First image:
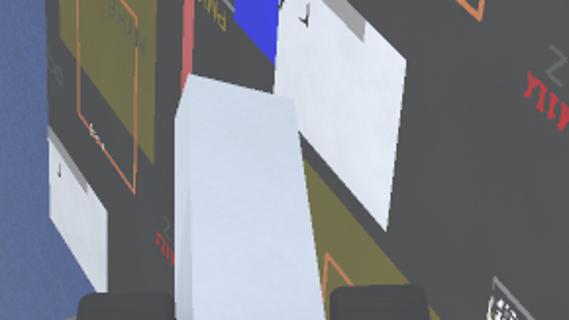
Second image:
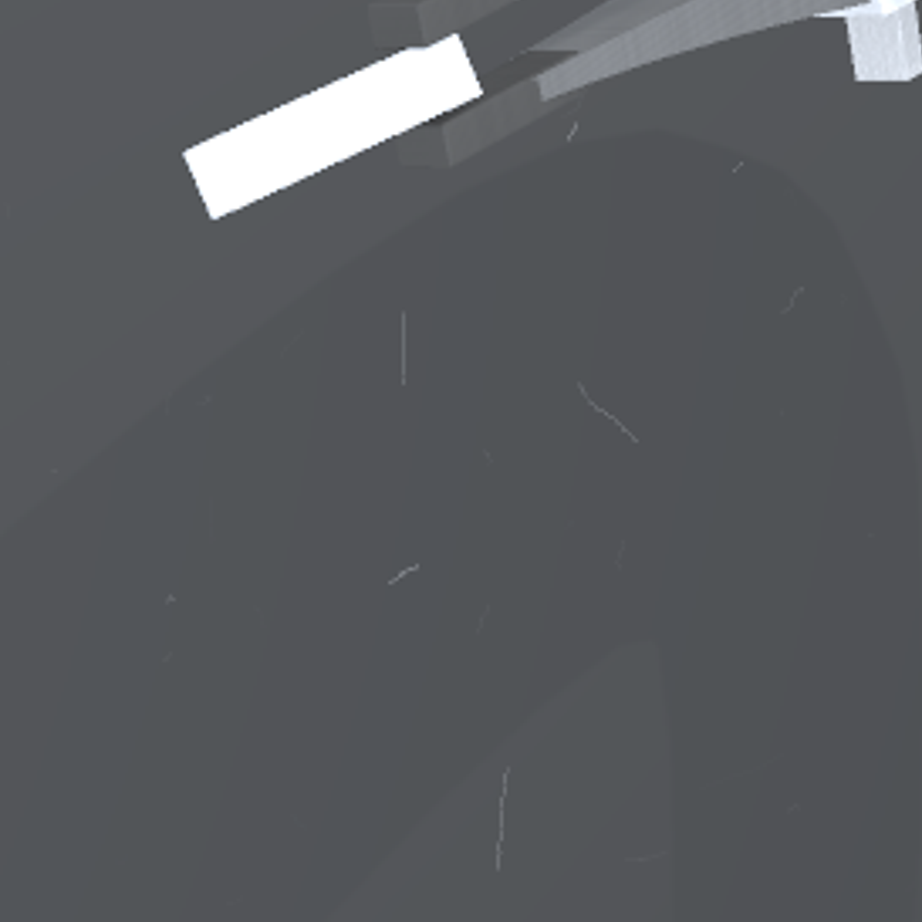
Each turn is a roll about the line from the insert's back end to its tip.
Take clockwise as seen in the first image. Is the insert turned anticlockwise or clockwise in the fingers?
Clockwise
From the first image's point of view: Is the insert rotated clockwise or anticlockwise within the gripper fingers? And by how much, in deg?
18 deg clockwise
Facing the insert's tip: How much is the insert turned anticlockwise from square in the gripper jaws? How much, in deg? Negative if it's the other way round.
18
